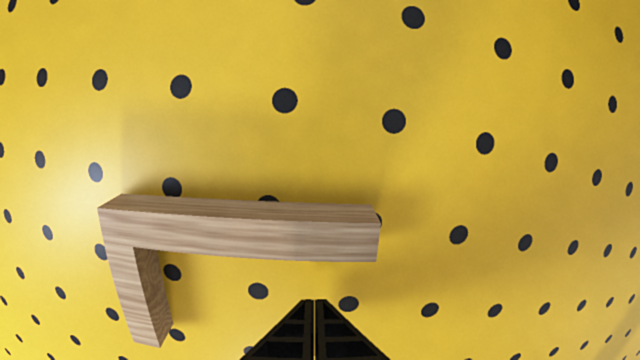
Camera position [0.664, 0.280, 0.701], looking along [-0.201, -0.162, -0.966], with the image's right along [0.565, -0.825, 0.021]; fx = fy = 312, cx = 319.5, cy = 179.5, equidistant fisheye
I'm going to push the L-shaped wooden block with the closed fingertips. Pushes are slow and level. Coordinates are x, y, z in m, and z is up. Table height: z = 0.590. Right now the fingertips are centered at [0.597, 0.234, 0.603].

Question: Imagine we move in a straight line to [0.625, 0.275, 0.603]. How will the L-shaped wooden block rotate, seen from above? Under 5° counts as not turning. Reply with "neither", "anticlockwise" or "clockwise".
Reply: anticlockwise
